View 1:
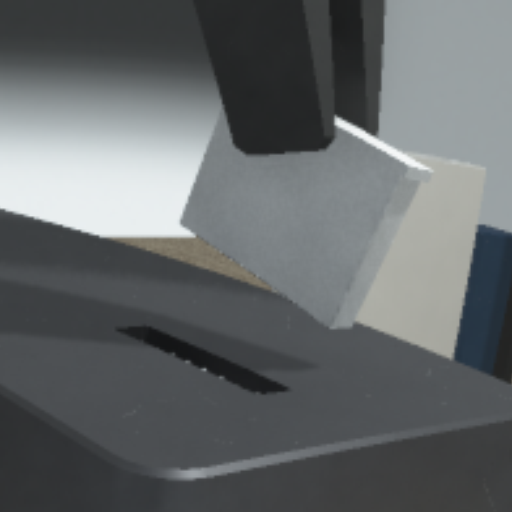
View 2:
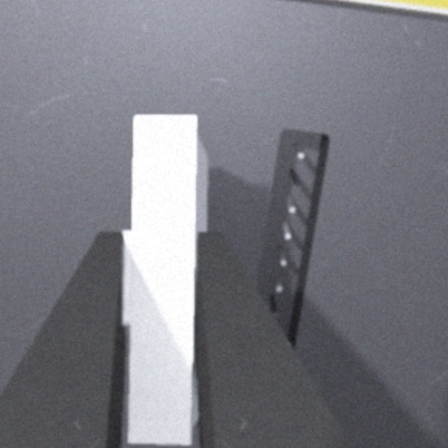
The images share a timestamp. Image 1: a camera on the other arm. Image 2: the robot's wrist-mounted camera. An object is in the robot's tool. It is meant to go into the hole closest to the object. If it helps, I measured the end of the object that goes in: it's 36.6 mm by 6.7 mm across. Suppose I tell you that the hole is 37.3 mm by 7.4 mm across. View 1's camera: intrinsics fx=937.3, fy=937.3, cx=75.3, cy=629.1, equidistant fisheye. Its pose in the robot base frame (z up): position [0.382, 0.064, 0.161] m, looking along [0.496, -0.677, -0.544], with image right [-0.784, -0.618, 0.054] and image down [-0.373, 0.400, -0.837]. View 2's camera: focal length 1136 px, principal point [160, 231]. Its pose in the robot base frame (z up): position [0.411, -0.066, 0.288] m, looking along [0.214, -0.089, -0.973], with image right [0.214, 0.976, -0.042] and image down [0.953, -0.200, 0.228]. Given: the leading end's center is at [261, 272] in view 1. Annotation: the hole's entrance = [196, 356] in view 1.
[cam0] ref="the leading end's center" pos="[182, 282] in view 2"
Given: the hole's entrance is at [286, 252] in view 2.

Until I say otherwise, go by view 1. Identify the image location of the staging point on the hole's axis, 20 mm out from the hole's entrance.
[209, 233]
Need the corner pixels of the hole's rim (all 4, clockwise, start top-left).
[112, 328], [147, 325], [294, 390], [257, 395]
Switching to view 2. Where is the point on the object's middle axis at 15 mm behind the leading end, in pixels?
[173, 280]
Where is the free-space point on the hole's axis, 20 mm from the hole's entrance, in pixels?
[296, 288]
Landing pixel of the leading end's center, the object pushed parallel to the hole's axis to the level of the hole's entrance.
[184, 259]
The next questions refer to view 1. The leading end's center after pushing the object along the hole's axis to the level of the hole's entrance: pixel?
[252, 343]
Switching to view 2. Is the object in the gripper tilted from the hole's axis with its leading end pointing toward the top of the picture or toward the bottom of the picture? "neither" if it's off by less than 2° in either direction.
Down
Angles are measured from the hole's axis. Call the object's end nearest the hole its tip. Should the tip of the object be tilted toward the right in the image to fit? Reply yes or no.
no
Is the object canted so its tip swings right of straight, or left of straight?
Right
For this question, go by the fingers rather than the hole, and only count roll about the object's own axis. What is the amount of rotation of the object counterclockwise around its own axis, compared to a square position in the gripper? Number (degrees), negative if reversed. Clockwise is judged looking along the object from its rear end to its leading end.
-1
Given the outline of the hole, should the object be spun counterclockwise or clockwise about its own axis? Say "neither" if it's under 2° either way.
Clockwise
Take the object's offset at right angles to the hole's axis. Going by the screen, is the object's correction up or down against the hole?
The correction is up on the screen.
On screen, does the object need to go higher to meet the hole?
Yes
